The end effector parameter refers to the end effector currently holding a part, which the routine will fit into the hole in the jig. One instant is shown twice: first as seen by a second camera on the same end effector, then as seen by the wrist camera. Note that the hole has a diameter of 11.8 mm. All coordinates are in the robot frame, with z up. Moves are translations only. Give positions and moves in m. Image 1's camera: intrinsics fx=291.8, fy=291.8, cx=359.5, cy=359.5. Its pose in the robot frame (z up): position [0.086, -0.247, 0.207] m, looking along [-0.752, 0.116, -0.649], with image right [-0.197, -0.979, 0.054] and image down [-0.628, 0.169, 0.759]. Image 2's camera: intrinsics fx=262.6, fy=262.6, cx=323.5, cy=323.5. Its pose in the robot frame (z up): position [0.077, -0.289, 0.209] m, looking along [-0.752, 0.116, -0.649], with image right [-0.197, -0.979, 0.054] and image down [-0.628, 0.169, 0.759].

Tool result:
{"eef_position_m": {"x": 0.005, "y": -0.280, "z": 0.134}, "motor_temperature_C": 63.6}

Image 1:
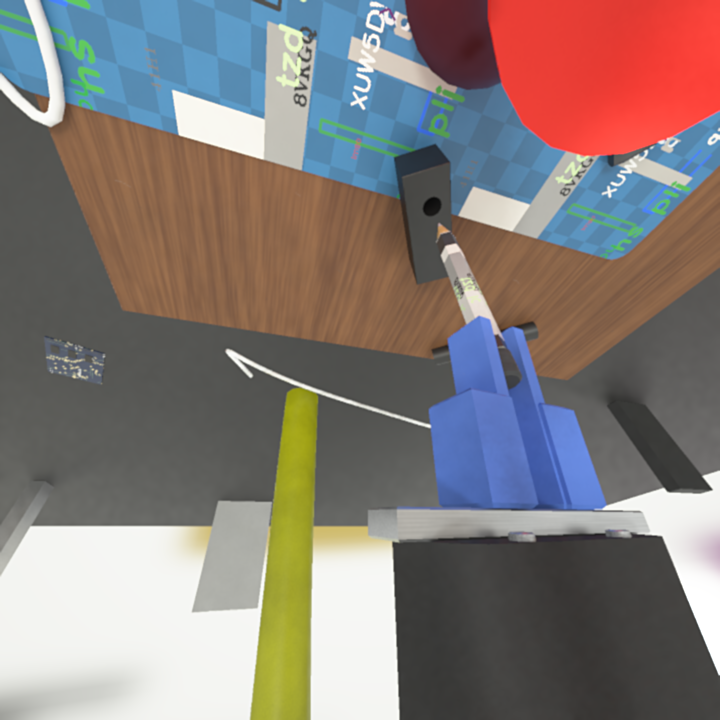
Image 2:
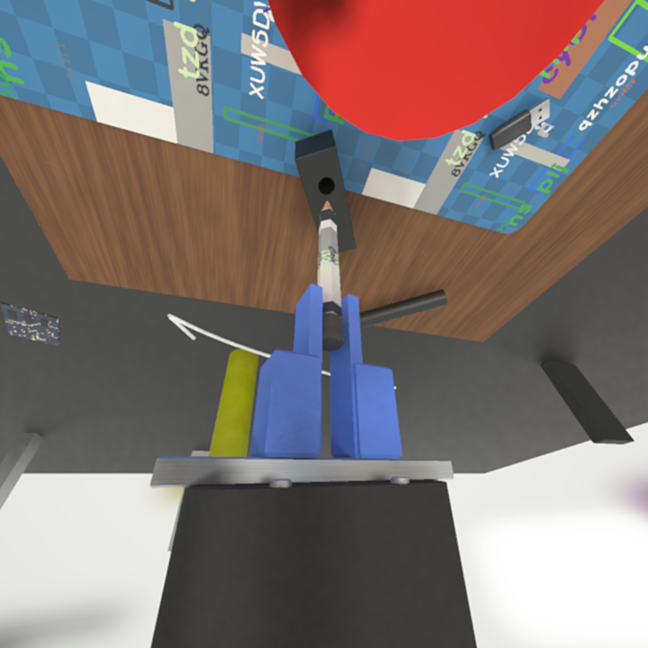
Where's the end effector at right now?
{"x": 0.005, "y": -0.280, "z": 0.134}
